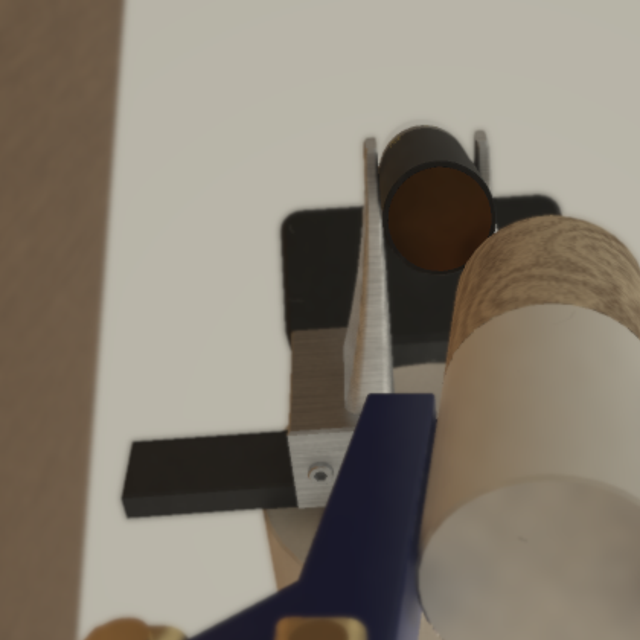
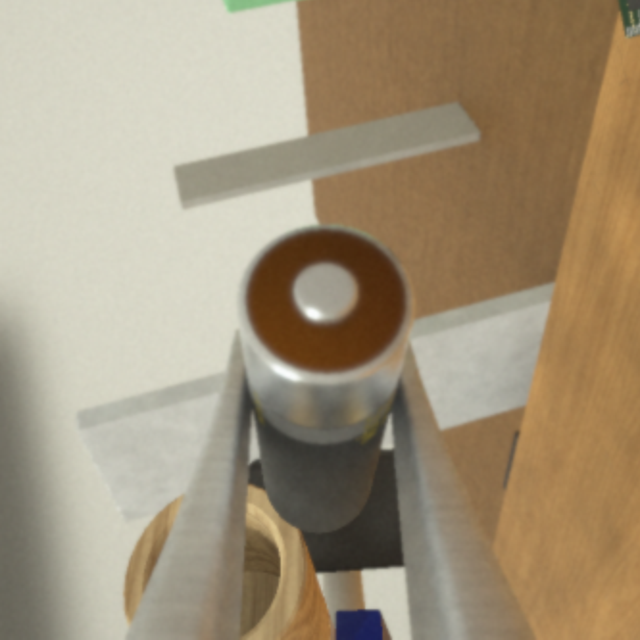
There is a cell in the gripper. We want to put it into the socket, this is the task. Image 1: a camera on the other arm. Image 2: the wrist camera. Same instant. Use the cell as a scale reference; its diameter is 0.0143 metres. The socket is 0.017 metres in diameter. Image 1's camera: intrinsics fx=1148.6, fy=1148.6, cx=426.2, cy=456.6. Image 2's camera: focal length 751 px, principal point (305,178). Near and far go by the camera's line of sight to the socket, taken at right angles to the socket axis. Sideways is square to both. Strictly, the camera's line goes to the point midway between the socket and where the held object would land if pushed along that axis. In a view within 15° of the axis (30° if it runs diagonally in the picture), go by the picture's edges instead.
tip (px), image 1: (439,219)
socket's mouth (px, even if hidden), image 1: (551,303)
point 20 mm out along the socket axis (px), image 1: (551,238)
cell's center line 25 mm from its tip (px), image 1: (429,187)
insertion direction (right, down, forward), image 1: [-0.09, 0.57, -0.82]
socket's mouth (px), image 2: (214,570)
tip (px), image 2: (317,475)
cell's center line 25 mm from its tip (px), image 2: (320,408)
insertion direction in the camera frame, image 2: [0.15, 0.75, 0.65]
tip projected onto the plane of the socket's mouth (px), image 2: (321,487)
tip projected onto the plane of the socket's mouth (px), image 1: (437,230)
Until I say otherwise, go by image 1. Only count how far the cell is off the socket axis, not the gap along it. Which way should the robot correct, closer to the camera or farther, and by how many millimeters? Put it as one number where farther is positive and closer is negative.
+8.5 mm
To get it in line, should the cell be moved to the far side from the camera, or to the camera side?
To the far side from the camera, 8.5 mm.
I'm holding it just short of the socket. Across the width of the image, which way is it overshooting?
To the left.
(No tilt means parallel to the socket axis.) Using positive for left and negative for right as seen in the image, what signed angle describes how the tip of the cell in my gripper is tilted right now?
-7°
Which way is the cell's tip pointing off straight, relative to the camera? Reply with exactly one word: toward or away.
toward
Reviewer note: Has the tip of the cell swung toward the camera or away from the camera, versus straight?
The tip has swung 13° toward the camera.
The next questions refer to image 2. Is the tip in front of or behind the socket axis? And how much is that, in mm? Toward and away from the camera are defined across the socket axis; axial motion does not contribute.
3.5 mm behind
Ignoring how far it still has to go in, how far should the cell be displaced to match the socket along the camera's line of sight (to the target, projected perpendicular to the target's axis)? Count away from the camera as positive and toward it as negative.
-3.5 mm
